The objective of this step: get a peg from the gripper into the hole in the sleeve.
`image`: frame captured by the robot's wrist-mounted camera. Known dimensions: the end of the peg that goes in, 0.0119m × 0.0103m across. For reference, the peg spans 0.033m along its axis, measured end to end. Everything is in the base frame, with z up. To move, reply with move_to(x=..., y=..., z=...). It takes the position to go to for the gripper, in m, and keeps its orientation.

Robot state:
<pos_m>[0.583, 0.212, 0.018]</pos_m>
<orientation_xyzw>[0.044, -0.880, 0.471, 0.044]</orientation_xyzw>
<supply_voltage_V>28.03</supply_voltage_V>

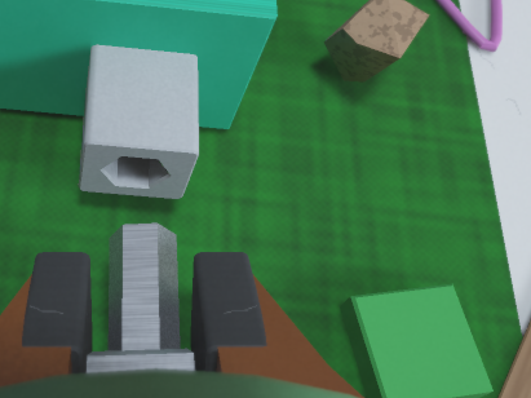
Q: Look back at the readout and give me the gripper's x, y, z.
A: [0.583, 0.212, 0.018]
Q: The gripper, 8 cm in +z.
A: move_to(x=0.583, y=0.212, z=0.098)
